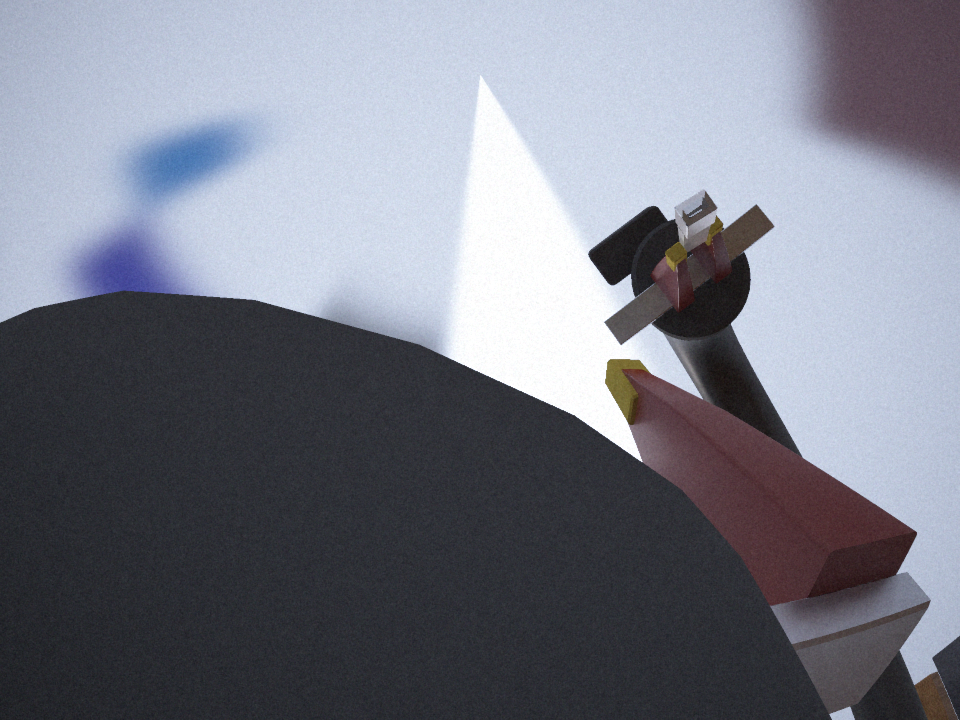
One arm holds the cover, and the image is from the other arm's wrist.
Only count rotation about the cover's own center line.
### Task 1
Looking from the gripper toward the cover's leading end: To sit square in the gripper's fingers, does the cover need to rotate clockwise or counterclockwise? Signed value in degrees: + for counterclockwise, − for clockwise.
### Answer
-6
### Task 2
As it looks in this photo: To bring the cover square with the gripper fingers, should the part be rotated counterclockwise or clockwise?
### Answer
counterclockwise
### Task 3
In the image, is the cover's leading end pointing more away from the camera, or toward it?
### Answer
toward
